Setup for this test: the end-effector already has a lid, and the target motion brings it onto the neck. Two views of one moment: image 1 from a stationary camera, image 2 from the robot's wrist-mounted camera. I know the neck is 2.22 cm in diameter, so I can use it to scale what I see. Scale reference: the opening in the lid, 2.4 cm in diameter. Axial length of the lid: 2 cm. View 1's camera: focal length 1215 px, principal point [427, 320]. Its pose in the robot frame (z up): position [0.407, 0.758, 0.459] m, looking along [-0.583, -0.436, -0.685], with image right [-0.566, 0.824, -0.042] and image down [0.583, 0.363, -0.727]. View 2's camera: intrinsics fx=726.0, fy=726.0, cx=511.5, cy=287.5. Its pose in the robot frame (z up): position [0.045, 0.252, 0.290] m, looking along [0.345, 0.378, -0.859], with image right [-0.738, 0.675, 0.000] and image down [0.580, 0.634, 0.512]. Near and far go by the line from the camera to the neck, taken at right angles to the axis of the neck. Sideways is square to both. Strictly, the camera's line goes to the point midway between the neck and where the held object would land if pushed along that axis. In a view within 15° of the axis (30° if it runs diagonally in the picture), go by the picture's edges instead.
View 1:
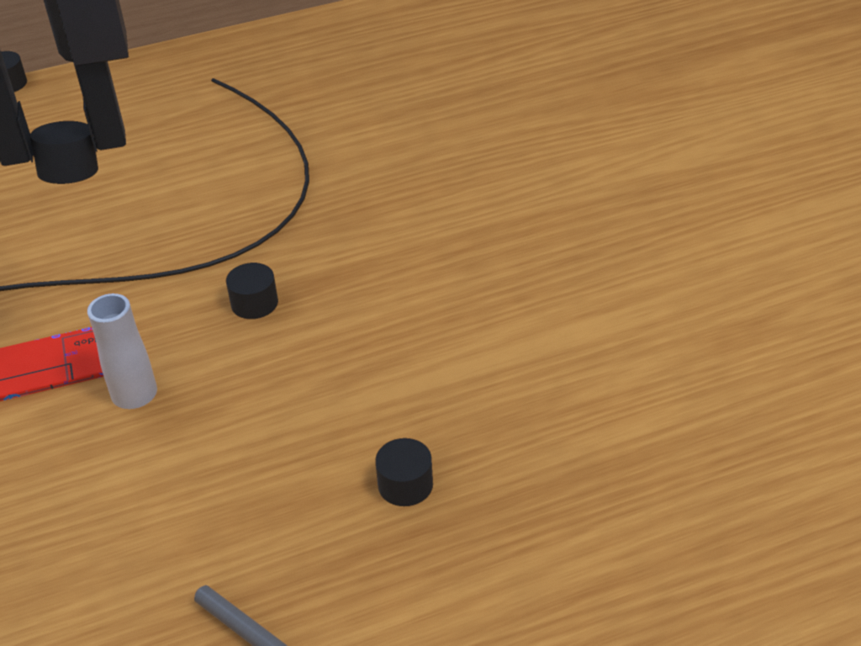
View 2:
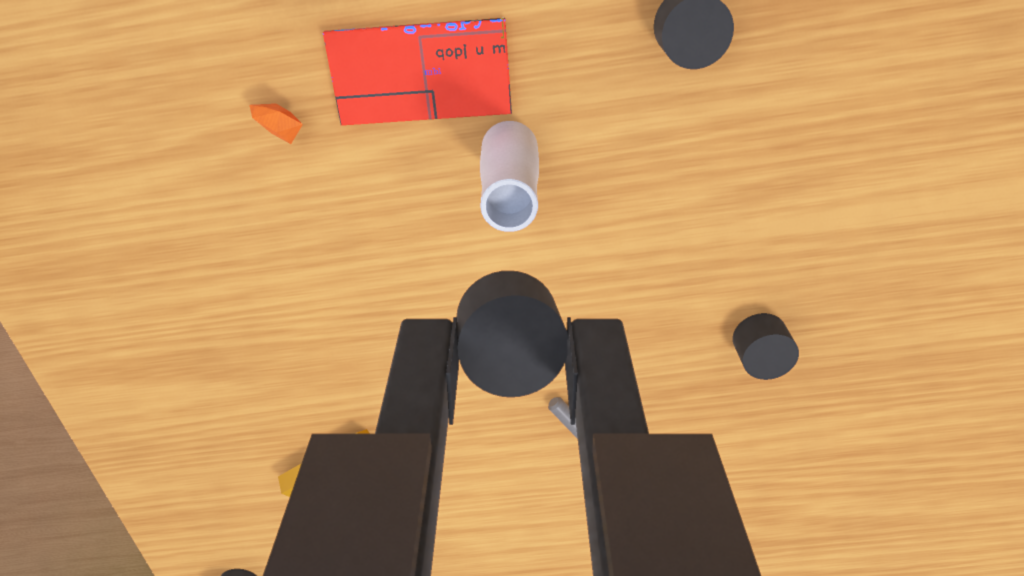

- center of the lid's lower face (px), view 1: [67, 171]
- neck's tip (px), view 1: [108, 307]
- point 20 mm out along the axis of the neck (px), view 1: [99, 278]
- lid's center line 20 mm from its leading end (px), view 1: [61, 132]
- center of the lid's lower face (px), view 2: [506, 318]
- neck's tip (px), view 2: [509, 206]
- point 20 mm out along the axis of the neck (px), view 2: [509, 229]
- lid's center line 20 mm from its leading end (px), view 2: [513, 347]
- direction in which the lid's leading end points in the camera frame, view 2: [-0.09, -0.34, 0.94]
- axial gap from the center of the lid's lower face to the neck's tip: 85.3 mm
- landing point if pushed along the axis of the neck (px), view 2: [508, 196]
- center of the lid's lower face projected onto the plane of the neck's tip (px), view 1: [107, 302]
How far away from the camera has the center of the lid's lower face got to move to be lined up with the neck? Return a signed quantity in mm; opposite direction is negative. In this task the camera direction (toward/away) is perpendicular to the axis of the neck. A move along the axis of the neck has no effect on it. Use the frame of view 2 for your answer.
4.2
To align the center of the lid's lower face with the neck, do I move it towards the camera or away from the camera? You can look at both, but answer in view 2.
away
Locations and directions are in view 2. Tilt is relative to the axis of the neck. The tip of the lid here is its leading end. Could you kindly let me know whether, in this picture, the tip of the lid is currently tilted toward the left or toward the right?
The tip is tilted toward the left.
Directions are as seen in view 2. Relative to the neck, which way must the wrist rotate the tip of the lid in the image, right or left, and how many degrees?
Right, 5 degrees
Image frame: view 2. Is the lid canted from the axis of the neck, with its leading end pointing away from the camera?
yes
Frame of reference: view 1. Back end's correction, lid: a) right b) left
b
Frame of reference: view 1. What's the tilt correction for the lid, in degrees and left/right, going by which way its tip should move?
7° right
